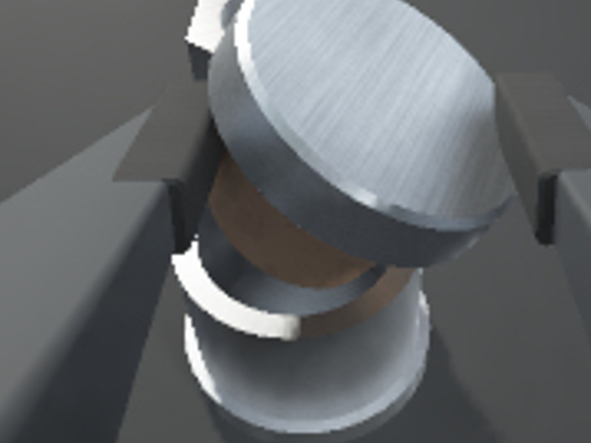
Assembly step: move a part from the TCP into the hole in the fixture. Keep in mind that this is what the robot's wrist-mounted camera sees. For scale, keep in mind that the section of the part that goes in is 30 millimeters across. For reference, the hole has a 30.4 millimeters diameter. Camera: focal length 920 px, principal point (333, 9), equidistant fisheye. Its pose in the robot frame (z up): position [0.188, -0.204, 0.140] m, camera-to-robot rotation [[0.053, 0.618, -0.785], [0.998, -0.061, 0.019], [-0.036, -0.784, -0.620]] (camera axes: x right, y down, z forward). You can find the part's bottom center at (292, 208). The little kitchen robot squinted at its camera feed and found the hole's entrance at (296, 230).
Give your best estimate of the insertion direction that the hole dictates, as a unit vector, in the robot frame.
[0.00, 0.00, -1.00]

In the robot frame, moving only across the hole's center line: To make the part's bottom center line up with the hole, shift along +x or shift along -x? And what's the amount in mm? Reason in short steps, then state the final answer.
Move right ≈ 0.3 mm, along [-0.06, 1.00, 0.00]
Move farther from the camera ≈ 2.4 mm, along [-1.00, -0.06, 0.00]
x: 0.3 × -0.06 + 2.4 × -1.0 = -2.4 mm
Answer: -x, 2.4 mm

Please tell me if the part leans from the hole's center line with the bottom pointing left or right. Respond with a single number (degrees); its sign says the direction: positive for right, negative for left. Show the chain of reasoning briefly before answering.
Bottom at (292, 208)
20 mm back along its center line: (366, 118)
If it were straight, that would be at (281, 106)
The difference has a component of 83.3 px right
At about 7.92 px/mm, that's 83.3 / 7.92 = 10.5 mm
Its back end leans asin(10.5 / 20) = 32° that way, so its bottom points left
Answer: -32

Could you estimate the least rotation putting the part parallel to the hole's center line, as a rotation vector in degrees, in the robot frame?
[32, 0, 0]

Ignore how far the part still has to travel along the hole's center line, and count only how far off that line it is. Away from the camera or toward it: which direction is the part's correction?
Away from the camera.

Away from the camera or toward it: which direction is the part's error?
Toward the camera.

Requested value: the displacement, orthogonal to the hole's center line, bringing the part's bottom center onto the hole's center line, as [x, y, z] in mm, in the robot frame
[-2.4, 0.1, 0.0]
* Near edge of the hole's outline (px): (306, 314)
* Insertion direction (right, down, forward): [0.04, 0.78, 0.62]
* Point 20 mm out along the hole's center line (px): (287, 137)
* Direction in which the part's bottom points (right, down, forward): [-0.50, 0.70, 0.52]
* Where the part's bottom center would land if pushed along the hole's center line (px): (296, 243)
